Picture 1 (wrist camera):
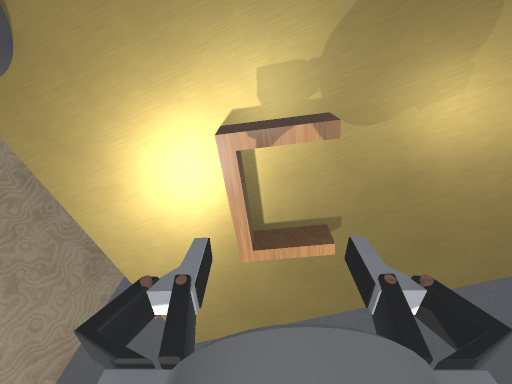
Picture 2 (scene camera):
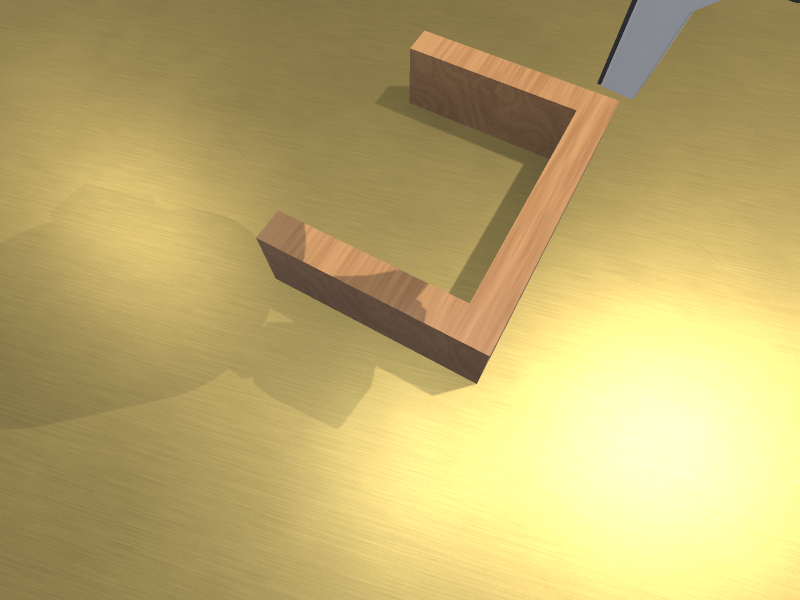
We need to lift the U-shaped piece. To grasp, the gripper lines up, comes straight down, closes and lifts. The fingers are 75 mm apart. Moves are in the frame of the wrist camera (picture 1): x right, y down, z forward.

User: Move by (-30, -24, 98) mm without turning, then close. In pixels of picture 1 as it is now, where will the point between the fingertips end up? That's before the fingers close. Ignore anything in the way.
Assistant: (237, 199)

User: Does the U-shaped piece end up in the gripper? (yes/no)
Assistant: yes

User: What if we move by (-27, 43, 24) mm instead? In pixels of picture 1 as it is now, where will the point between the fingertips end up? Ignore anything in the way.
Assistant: (234, 304)

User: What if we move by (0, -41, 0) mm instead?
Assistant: (278, 175)

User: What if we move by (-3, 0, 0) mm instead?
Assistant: (272, 248)

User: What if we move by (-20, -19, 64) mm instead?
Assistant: (247, 206)

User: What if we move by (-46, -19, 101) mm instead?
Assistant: (221, 204)

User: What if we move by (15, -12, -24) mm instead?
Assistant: (316, 235)

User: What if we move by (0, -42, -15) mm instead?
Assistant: (281, 170)

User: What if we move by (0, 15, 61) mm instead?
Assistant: (271, 248)
